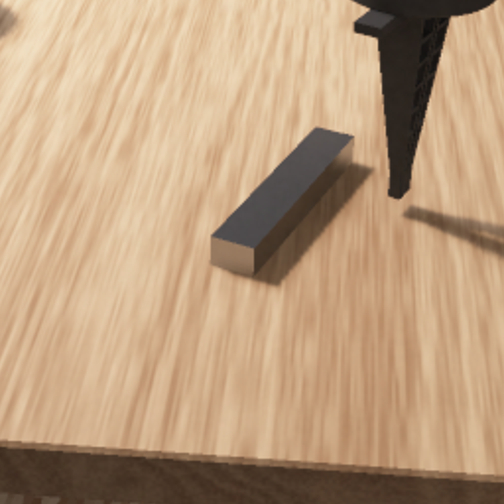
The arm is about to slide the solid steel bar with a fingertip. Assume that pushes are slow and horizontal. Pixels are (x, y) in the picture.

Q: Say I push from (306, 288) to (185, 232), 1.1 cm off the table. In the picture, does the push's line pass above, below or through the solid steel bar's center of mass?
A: Below it

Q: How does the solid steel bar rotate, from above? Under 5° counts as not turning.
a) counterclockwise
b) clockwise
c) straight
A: b
